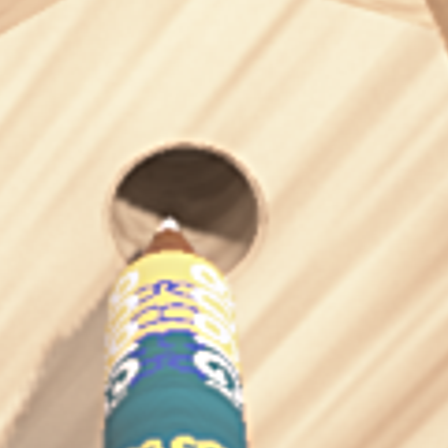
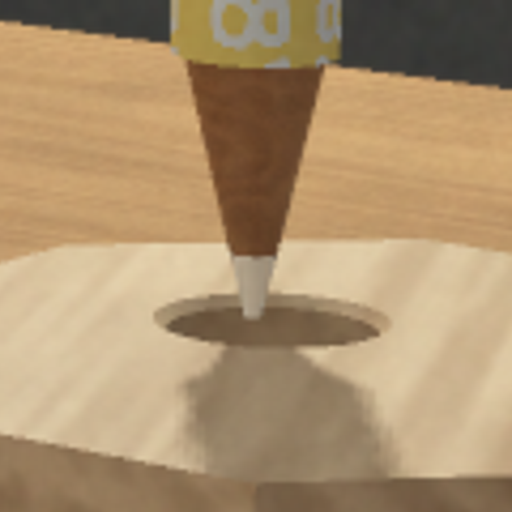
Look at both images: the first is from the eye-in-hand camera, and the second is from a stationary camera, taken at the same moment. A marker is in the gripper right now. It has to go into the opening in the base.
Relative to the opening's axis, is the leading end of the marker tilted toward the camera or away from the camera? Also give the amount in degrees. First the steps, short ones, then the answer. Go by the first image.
If it were straight, the marker would be seen about 25° from end-on
It's seen about 25° from end-on
Its back end leans 25 - 25 = 0°
Answer: 0 degrees
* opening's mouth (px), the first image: (184, 222)
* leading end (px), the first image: (168, 224)
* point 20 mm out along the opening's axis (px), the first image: (187, 290)
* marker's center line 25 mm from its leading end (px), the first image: (171, 312)
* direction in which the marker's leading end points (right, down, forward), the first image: [-0.02, -0.59, 0.81]
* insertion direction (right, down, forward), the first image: [-0.02, -0.59, 0.81]
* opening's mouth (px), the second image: (272, 319)
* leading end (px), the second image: (252, 316)
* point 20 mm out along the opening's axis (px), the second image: (275, 105)
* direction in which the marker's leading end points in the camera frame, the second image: [-0.05, 0.92, 0.38]
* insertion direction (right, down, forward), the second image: [-0.05, 0.92, 0.38]
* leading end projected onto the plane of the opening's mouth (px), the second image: (252, 322)
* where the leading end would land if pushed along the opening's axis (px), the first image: (168, 222)
